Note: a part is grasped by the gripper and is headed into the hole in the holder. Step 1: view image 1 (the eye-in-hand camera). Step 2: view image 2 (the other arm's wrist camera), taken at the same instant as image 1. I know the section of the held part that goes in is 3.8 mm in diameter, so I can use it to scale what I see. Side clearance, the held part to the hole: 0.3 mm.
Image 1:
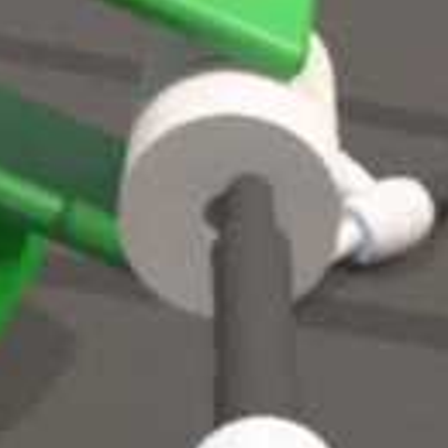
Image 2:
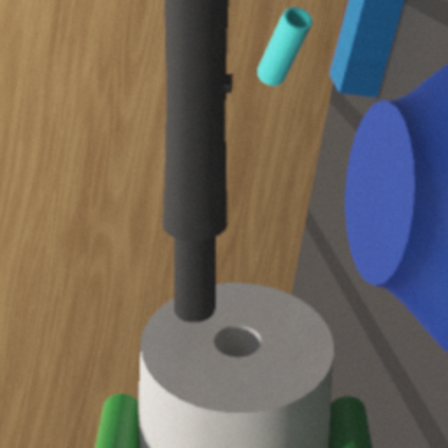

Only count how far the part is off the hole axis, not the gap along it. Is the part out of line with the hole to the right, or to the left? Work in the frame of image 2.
left

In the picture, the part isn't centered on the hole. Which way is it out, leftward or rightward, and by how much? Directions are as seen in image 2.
Leftward, 4.0 mm

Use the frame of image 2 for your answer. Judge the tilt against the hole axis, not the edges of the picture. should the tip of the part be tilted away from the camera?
yes
